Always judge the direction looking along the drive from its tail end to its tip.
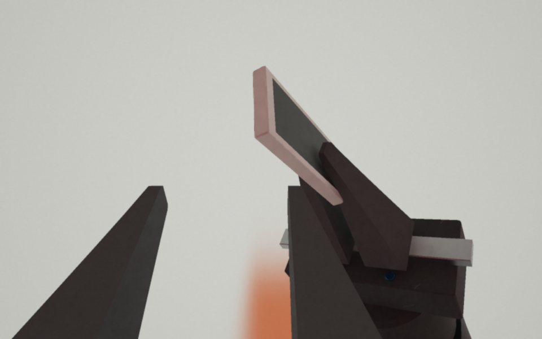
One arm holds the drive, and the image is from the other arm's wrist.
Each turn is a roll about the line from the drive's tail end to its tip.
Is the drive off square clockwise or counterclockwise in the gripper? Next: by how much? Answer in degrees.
Clockwise, 18 deg
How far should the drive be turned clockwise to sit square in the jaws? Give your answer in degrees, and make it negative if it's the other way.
-18
